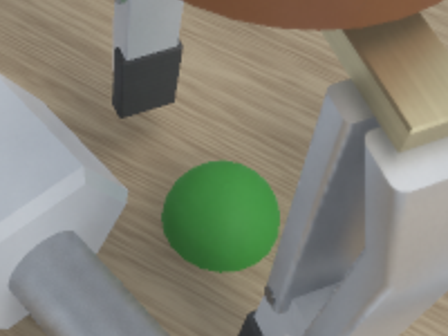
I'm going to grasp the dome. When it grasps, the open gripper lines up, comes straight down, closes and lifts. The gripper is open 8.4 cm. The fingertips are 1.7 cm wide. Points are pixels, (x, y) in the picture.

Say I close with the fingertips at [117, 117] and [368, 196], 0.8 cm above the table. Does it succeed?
No
